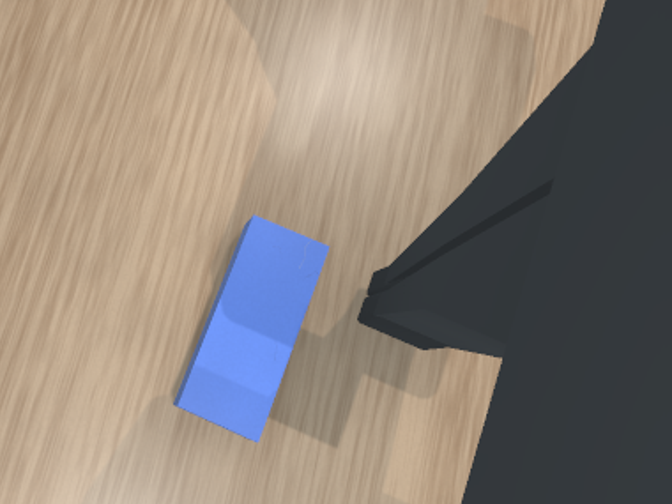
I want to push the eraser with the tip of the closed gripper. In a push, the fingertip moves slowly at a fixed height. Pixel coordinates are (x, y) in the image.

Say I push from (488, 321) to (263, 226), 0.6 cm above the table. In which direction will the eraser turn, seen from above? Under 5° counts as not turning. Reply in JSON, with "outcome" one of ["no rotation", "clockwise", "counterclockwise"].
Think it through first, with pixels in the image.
In the image, it goes mostly left.
The center of mass is at (251, 325).
The push's line passes above the center of mass.
Pushing left, above the center of mass, turns it counterclockwise.
Answer: {"outcome": "counterclockwise"}
